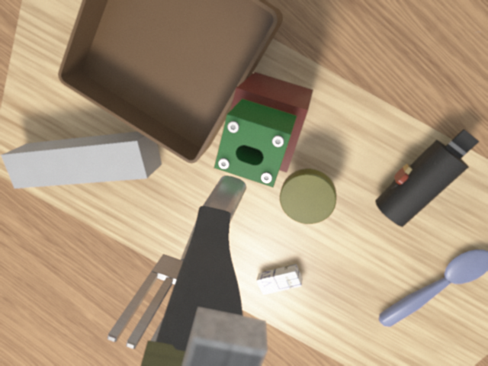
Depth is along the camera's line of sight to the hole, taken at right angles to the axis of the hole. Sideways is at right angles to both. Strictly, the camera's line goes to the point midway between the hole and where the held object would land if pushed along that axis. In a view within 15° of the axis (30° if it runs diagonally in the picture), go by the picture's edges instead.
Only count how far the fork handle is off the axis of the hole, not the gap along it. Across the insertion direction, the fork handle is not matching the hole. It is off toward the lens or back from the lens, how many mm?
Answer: Back from the lens, 3.9 mm.
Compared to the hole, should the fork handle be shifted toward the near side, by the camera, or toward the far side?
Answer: Toward the near side, 3.9 mm.
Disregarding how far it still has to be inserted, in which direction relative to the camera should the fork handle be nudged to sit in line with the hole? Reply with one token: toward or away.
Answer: toward
